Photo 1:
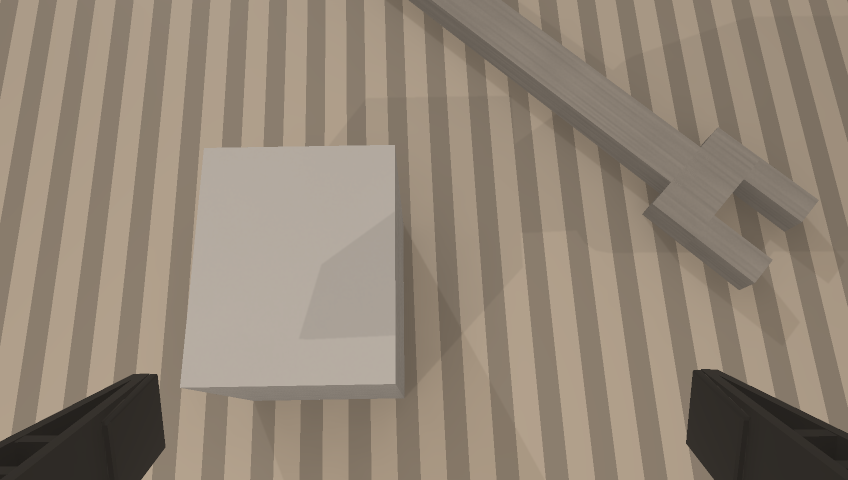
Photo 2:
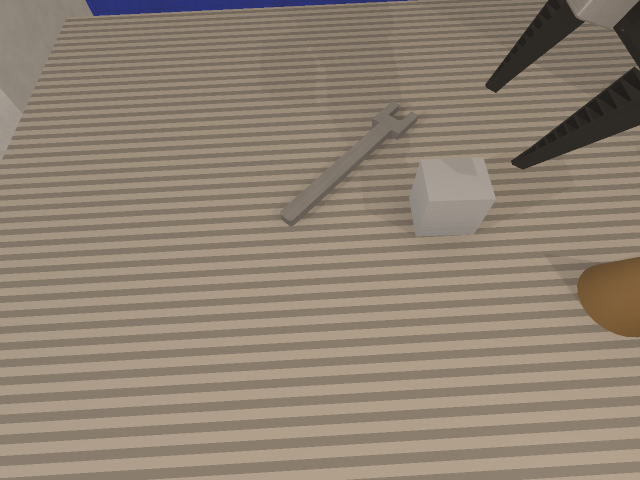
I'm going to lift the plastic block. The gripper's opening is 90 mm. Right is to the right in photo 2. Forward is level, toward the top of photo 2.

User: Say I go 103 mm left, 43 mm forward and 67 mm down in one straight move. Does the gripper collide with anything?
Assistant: Yes.
